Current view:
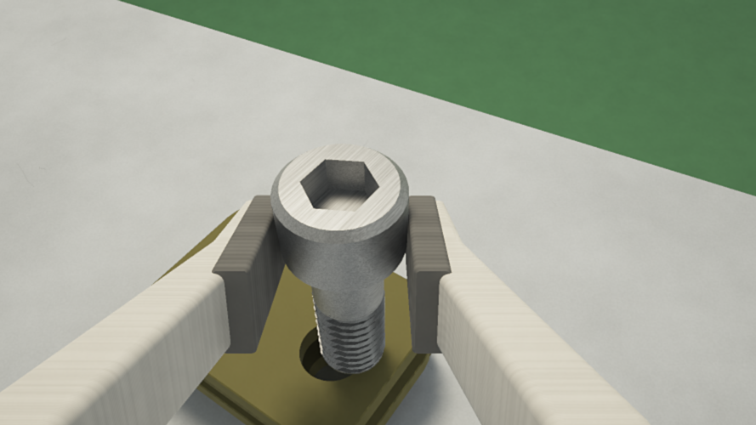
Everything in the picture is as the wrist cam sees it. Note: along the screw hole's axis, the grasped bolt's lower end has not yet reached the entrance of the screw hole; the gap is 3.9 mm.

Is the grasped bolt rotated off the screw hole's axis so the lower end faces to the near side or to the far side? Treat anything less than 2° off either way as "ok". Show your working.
If it were straight, the grasped bolt would be seen about 30° from end-on
It's seen about 30° from end-on
Its rear end leans 30 - 30 = 0°
Final answer: ok
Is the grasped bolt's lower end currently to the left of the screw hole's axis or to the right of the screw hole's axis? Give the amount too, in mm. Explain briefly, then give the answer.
Lower end at [353, 346], screw hole at [332, 350]
Gap along the axis ≈ 3.9 mm
Pushed straight in, it lands at [353, 352]
Its miss has a component of 20.7 px right
Scale that way ≈ 3.21 px/mm
Offset = 20.7 / 3.21 = 6.4 mm
Final answer: right, 6.4 mm
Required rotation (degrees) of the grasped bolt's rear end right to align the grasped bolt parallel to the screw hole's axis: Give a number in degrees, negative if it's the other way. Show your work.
Lower end at [353, 346]
50 mm back along its center line: [344, 243]
If it were straight, that would be at [340, 245]
The difference has a component of 4.6 px right
At about 4.07 px/mm, that's 4.6 / 4.07 = 1.1 mm
Its rear end leans asin(1.1 / 50) = 1° that way, so its lower end points left
Final answer: -1
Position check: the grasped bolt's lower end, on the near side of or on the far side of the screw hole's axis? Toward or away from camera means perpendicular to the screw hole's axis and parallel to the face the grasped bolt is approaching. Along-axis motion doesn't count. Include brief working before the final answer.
Lower end at [353, 346], screw hole at [332, 350]
Gap along the axis ≈ 3.9 mm
Pushed straight in, it lands at [353, 352]
Its miss has a component of 6.0 px to the near side
Scale that way ≈ 2.83 px/mm
Offset = 6.0 / 2.83 = 2.1 mm
Final answer: near side
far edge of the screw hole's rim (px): [328, 322]
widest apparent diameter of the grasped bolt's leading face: 59 px
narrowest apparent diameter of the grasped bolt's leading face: 51 px
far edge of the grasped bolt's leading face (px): [349, 321]
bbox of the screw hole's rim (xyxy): [299, 321, 366, 381]
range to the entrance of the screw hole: 19.9 cm
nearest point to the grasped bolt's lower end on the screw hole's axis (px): [331, 344]
